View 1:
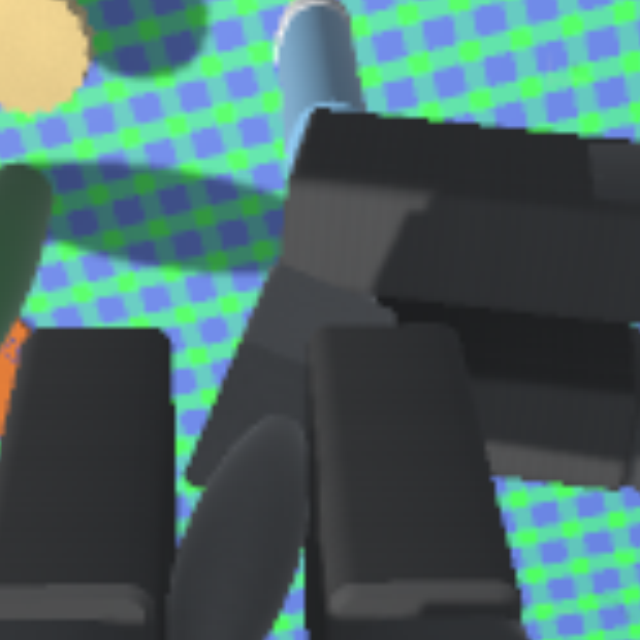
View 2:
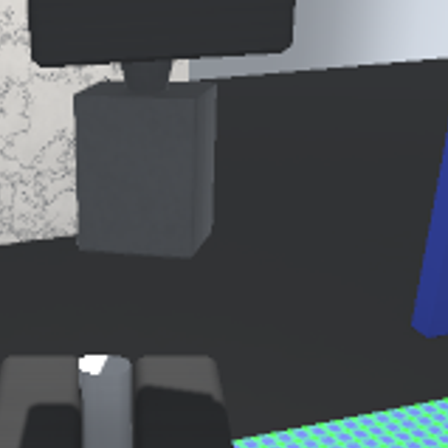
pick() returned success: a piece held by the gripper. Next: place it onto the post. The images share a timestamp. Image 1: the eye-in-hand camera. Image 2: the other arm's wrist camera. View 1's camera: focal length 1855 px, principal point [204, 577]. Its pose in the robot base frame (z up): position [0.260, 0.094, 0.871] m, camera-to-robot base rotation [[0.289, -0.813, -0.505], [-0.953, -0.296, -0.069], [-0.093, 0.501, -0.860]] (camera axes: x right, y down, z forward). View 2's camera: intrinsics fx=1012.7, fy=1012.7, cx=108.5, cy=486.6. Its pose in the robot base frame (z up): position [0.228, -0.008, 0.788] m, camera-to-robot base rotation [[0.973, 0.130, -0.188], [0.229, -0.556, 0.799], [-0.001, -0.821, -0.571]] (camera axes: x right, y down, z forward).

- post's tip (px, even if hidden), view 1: [355, 347]
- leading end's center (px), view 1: [306, 352]
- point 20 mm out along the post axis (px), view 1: [372, 475]
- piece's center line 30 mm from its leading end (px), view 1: [235, 567]
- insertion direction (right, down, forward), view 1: [0.01, -0.53, 0.85]
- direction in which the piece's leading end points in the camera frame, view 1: [0.18, -0.50, 0.84]
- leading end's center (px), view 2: [146, 241]
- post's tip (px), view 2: [104, 364]
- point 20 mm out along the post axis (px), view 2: [96, 168]
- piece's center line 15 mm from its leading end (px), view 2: [146, 73]
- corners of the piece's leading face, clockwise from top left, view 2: [76, 251], [105, 225], [213, 232], [191, 260]
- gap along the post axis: 11 mm
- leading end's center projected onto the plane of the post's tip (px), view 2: [147, 339]
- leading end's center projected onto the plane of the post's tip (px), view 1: [301, 290]

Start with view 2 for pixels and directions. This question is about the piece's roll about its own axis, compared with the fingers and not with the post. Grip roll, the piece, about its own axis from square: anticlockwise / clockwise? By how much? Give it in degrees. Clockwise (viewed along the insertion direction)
clockwise, 21°

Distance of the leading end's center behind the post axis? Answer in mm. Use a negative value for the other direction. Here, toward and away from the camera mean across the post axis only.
4

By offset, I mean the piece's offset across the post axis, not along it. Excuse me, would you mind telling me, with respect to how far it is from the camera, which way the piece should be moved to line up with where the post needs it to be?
Nearer the camera

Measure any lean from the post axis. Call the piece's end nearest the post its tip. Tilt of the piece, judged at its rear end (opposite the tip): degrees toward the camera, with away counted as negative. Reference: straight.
-10°

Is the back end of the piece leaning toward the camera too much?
No

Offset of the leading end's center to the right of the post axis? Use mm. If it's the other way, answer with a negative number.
4

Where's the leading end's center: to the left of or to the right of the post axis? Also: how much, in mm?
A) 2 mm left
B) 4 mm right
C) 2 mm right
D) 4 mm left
B

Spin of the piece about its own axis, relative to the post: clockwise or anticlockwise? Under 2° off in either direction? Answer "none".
clockwise

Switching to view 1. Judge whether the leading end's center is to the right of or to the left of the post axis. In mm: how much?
left, 4 mm

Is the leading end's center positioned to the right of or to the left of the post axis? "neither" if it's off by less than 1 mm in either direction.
left

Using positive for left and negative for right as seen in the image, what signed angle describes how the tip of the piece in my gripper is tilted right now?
-9°
